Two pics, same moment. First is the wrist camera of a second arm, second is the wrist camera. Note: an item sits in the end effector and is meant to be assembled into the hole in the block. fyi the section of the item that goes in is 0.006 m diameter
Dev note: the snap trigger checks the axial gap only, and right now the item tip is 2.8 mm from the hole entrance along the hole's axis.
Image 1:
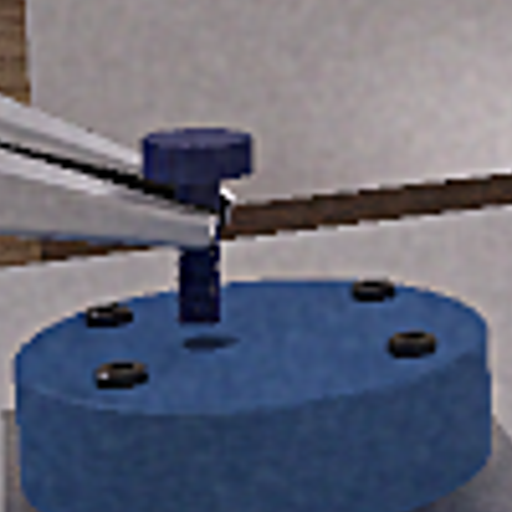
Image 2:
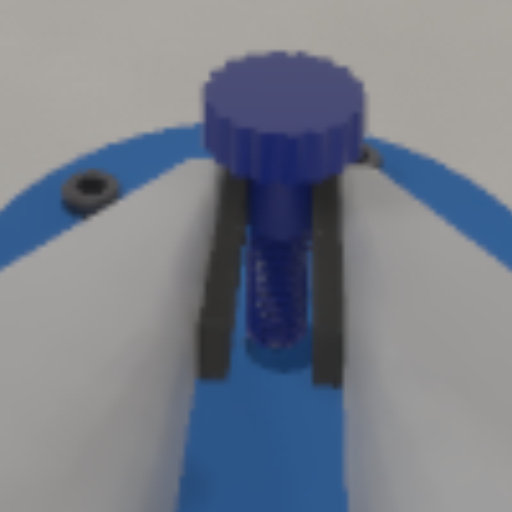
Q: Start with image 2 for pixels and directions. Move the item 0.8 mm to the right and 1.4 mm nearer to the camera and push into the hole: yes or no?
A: No. That move goes the wrong way. Swing the item's upper end 2 degrees nearer to the camera, pivoting on its lower end. Shift the item 0.8 mm to the right and 1.4 mm further from the camera. Then push it straight in.
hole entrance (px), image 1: x=209, y=342
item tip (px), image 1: x=199, y=320
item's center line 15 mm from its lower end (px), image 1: x=198, y=211
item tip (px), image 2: x=276, y=329
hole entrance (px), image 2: x=283, y=343
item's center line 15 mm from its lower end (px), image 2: x=281, y=190
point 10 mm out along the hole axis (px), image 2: x=287, y=256
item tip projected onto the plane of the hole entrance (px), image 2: x=275, y=353
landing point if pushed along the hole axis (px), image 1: x=200, y=341

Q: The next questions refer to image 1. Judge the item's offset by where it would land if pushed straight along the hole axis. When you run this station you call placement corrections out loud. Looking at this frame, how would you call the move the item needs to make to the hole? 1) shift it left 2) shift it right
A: 2

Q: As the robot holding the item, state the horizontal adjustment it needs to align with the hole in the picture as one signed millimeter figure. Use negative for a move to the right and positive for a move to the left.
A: -1.2 mm
